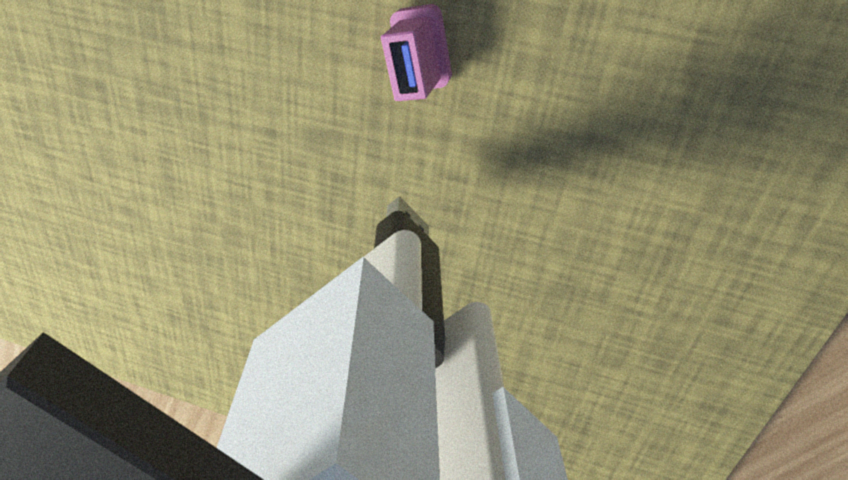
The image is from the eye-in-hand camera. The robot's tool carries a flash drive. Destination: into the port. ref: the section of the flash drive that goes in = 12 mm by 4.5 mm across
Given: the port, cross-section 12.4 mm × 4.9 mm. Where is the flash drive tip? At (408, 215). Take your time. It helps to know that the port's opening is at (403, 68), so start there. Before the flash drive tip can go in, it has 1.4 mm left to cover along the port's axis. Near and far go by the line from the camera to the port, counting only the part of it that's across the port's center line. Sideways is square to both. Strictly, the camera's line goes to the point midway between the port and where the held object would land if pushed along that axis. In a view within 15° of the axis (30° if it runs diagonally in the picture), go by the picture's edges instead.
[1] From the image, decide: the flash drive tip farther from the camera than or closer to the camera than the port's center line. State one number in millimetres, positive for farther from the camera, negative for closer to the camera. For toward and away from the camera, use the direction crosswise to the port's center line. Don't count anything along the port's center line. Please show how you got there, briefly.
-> Leading end at (408, 215), port at (403, 68)
Gap along the axis ≈ 1.4 mm
Pushed straight in, it lands at (409, 212)
Its miss has a component of 114.2 px farther from the camera
Scale that way ≈ 3.44 px/mm
Offset = 114.2 / 3.44 = 33.2 mm
=> 33.2
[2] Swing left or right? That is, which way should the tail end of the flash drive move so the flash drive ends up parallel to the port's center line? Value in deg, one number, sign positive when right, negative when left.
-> -12
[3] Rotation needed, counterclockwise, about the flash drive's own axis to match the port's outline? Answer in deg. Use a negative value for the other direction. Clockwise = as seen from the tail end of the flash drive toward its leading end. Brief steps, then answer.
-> Across its leading end, its midline runs from (401, 220) to (414, 210)
Matched to the port, that would run from (400, 217) to (416, 214)
So it's rolled about 30° counterclockwise
=> -30
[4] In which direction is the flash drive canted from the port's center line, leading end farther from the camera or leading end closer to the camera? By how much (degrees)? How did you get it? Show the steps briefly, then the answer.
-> Leading end at (408, 215)
10 mm back along its center line: (408, 234)
If it were straight, that would be at (396, 236)
The difference has a component of 6.7 px closer to the camera
At about 3.11 px/mm, that's 6.7 / 3.11 = 2.2 mm
Its tail end leans asin(2.2 / 10) = 13° that way, so its leading end points farther from the camera
=> 13° farther
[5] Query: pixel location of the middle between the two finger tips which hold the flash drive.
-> (413, 296)
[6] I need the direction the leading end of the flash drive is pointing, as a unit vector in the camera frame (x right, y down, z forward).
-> [0.00, -0.50, 0.86]
